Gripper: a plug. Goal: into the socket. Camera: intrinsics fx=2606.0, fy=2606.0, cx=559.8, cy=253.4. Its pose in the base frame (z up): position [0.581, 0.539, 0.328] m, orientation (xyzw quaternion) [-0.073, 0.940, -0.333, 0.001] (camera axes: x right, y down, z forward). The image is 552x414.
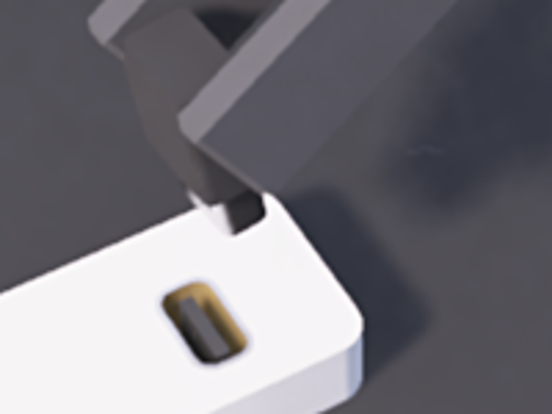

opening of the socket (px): (204, 323)
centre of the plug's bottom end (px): (225, 199)
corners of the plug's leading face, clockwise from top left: (175, 181), (221, 155), (275, 216), (228, 243)
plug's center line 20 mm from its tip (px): (197, 106)
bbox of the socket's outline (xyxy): [153, 275, 255, 372]
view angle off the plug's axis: 42°
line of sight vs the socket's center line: 37°
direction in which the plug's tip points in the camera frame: [0.09, 0.63, 0.77]
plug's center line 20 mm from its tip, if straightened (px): (217, 106)
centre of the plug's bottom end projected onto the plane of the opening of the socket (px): (232, 295)

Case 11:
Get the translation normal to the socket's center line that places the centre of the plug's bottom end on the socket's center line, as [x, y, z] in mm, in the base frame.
[3.1, 5.9, 0.0]

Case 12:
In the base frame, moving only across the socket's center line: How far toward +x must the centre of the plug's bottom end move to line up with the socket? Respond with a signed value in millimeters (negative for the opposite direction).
3.1

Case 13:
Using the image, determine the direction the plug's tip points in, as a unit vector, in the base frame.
[-0.14, -0.01, -0.99]

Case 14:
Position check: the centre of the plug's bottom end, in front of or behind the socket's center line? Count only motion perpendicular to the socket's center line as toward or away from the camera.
behind

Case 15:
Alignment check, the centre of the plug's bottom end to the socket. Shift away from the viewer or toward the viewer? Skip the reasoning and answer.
toward

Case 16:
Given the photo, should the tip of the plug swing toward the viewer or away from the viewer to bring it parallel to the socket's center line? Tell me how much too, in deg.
2° away

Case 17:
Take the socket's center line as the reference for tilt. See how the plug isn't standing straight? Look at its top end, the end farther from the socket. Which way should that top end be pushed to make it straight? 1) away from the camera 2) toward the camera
2

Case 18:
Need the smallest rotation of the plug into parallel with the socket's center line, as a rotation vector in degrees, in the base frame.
[1, -8, 0]
